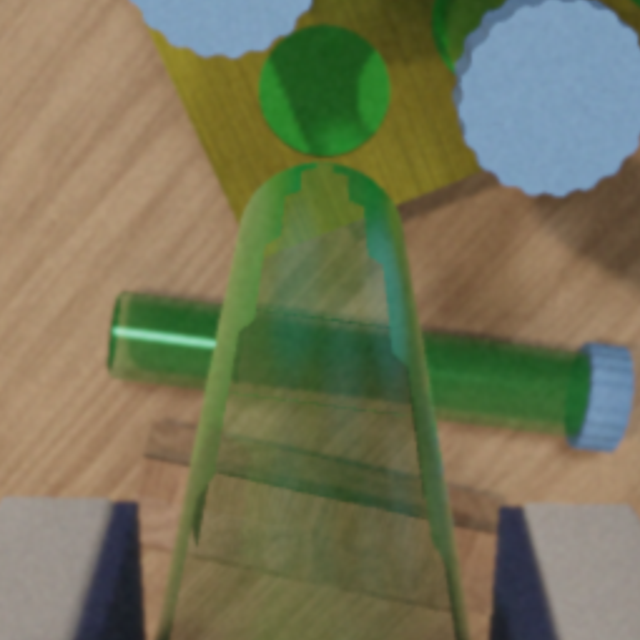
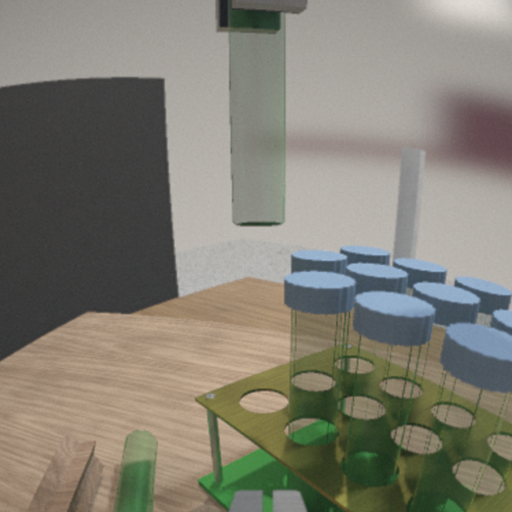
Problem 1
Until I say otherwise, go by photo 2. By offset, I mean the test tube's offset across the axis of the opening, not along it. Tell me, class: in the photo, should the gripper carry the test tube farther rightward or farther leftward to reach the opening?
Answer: It should carry it farther rightward.
